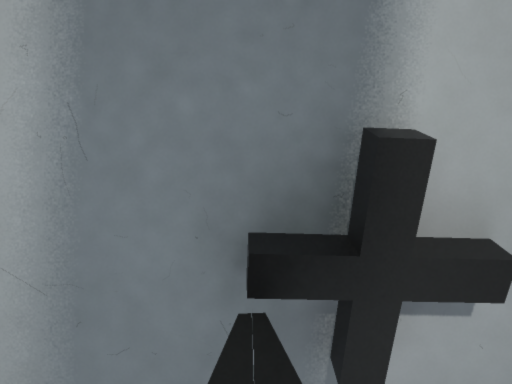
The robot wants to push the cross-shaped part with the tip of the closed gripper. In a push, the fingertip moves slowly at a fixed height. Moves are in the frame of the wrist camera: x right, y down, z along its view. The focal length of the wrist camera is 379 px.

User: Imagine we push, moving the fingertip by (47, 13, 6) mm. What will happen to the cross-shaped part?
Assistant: It slides, and turns counterclockwise by about 25° (seen from above).
